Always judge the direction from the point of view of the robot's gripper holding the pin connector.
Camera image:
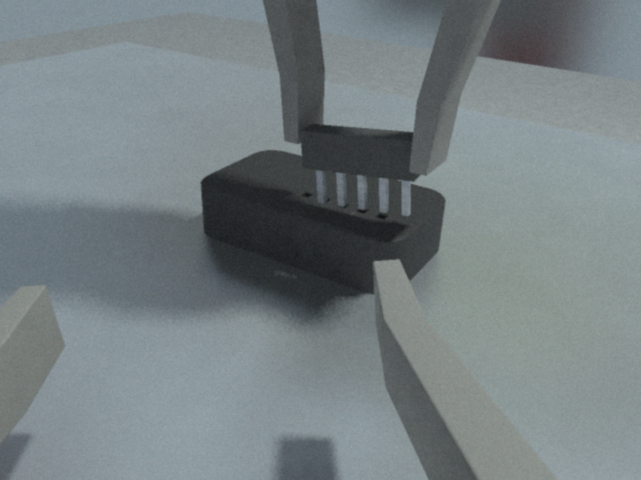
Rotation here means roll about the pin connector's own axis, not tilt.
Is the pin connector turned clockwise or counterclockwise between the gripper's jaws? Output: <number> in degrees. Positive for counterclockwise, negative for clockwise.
4
